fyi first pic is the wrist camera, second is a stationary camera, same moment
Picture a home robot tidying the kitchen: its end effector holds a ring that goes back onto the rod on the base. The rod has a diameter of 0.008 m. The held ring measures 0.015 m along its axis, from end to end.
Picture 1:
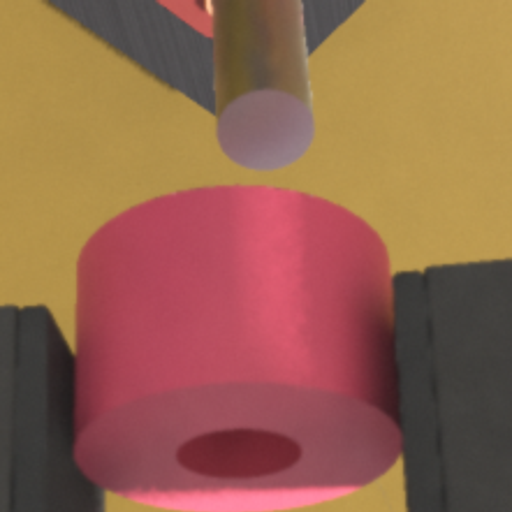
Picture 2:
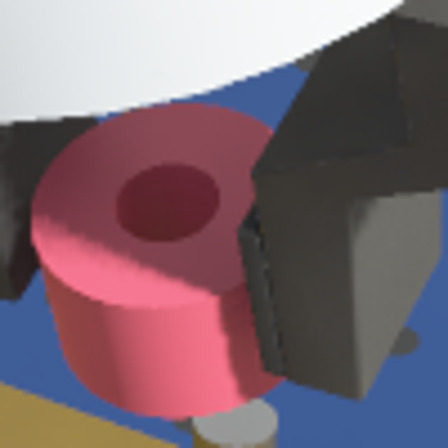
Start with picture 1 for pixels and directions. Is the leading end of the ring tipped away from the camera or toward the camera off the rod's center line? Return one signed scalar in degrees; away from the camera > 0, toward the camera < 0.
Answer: -15
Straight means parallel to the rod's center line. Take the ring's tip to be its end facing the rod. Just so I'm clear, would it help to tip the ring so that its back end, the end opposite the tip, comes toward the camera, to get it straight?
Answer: Yes
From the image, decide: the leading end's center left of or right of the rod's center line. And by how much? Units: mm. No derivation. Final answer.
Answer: Left, 3.3 mm
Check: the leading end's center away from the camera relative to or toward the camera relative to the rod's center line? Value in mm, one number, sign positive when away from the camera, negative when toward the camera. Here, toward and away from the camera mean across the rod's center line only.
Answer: 3.1
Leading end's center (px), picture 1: [233, 273]
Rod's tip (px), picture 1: [265, 131]
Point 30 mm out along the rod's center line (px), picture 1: [286, 413]
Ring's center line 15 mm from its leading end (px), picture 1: [238, 450]
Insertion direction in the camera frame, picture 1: [-0.04, -0.82, 0.56]
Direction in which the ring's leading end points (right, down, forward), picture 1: [-0.03, -0.95, 0.32]
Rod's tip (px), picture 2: [235, 420]
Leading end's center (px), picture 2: [191, 315]
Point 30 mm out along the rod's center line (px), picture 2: [245, 153]
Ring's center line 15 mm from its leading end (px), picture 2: [167, 205]
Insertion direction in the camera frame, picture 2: [-0.04, 0.83, 0.56]
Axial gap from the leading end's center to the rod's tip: 12.8 mm
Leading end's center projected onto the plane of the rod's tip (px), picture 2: [188, 426]
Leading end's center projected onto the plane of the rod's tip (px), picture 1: [228, 164]
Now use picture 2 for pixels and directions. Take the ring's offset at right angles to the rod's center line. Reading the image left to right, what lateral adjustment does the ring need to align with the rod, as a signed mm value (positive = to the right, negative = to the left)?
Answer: +4.4 mm
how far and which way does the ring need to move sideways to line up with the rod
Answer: 4.4 mm right
